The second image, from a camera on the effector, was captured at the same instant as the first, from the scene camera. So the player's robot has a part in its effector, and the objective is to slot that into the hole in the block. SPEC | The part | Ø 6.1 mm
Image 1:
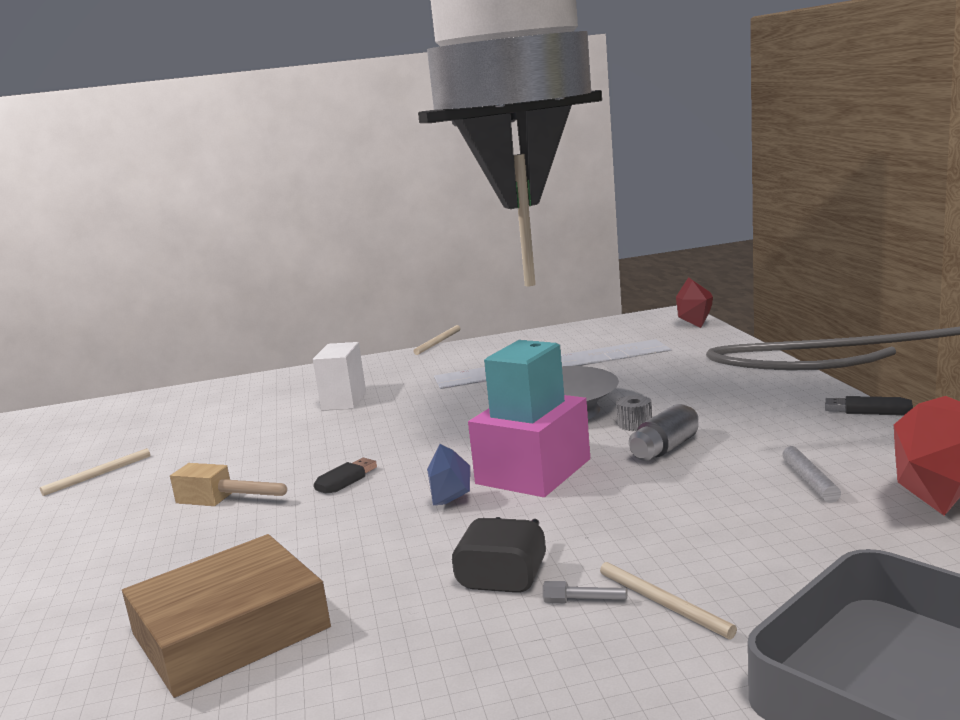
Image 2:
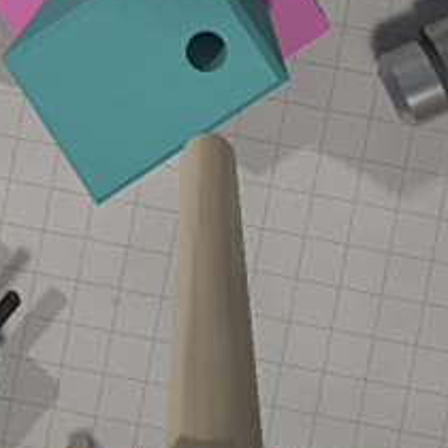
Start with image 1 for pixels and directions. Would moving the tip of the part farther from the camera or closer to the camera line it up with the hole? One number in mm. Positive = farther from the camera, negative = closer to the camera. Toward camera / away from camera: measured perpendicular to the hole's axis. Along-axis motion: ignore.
0.0
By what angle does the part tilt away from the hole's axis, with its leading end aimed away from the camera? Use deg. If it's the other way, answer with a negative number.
0
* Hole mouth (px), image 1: (535, 345)
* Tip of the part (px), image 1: (530, 285)
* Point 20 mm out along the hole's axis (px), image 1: (532, 311)
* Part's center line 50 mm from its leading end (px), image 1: (522, 195)
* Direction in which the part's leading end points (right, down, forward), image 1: [0.10, 0.95, 0.31]
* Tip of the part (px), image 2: (208, 160)
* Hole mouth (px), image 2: (206, 51)
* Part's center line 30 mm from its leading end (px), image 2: (212, 366)
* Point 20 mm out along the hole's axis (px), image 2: (207, 104)
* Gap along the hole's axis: 35.1 mm
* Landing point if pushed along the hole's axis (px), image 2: (206, 51)
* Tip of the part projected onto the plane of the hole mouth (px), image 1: (535, 345)
